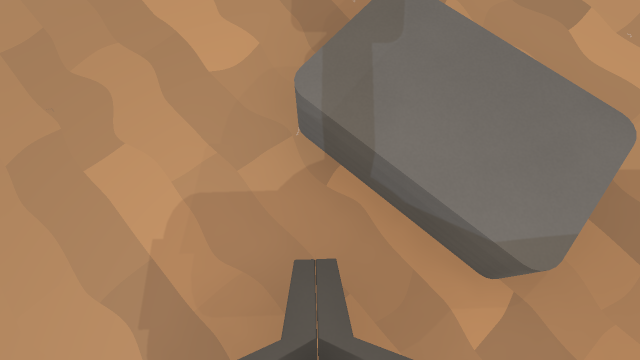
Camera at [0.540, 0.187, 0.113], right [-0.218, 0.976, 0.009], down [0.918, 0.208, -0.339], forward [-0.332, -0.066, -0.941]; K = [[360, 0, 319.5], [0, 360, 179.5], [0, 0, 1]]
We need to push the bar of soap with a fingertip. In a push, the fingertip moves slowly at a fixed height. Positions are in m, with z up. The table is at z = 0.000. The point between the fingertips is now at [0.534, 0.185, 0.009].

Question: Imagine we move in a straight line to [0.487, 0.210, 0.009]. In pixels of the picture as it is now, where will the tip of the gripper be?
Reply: [425, 152]

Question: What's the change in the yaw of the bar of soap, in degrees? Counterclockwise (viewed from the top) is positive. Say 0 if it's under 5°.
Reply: 0

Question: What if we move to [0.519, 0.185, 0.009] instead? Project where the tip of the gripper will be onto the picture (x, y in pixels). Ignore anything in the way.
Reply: [327, 232]

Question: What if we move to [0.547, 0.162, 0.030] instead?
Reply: [198, 318]
